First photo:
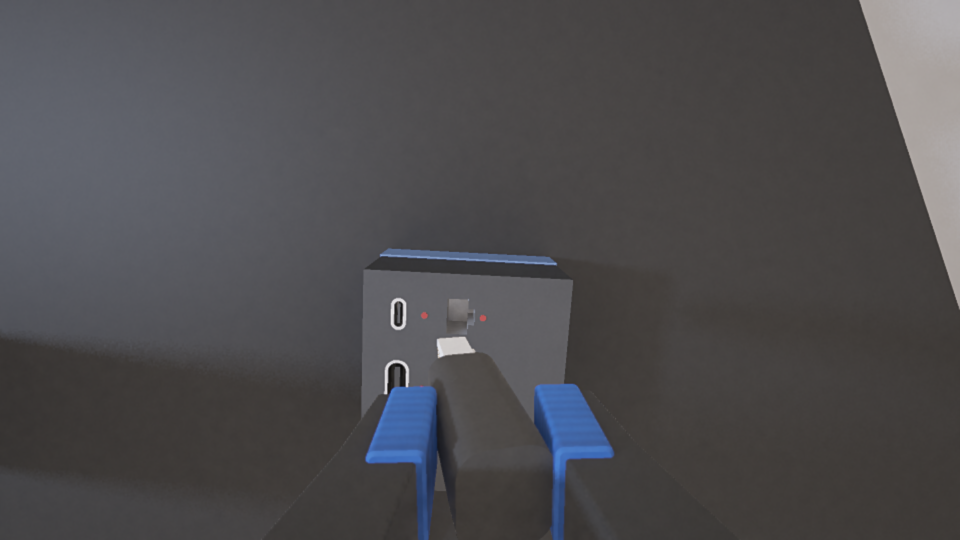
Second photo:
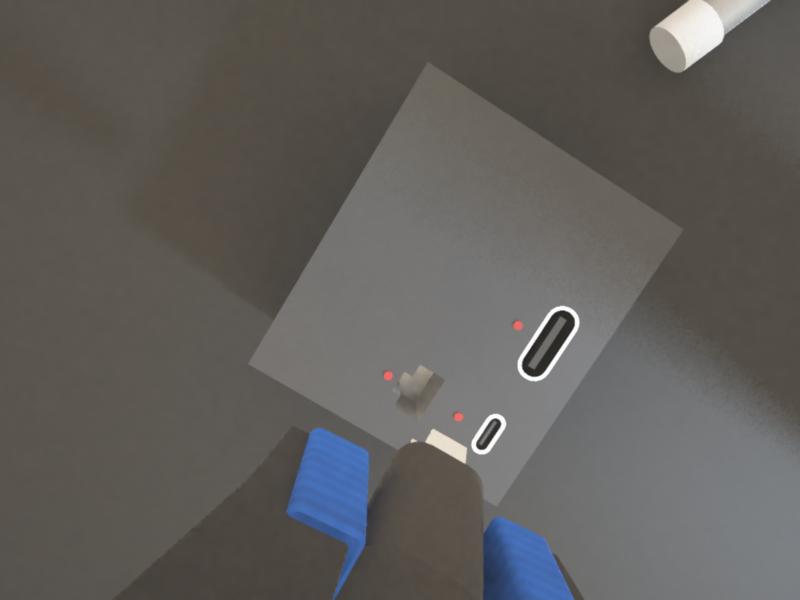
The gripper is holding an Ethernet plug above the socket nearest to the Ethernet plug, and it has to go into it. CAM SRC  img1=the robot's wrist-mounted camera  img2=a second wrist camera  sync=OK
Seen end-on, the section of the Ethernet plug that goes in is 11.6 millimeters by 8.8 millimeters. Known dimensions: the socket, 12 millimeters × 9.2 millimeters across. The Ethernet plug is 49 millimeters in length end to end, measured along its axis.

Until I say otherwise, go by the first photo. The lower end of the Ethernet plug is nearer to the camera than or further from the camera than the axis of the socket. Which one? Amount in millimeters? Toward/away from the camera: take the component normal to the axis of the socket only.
0.5 mm nearer
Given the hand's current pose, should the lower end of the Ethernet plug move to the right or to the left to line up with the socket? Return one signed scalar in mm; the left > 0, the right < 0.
-0.5
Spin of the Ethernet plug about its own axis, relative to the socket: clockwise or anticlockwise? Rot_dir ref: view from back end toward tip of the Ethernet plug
anticlockwise
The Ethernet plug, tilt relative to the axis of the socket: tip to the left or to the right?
left
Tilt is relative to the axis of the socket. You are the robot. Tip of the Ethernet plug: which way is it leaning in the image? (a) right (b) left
b
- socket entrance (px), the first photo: [457, 316]
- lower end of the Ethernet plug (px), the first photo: [451, 360]
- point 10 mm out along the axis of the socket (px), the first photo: [456, 325]
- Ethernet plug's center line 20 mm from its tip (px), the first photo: [466, 398]
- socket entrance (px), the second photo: [419, 393]
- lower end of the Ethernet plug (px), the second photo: [433, 466]
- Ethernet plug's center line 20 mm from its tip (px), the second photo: [422, 511]
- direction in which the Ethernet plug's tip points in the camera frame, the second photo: [0.13, -0.06, 0.99]
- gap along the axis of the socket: 39.3 mm
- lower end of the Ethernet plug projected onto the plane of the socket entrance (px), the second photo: [419, 396]
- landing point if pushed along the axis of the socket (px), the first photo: [455, 315]
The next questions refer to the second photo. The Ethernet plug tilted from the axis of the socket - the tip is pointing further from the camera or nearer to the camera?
further
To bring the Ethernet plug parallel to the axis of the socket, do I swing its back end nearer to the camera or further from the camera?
further
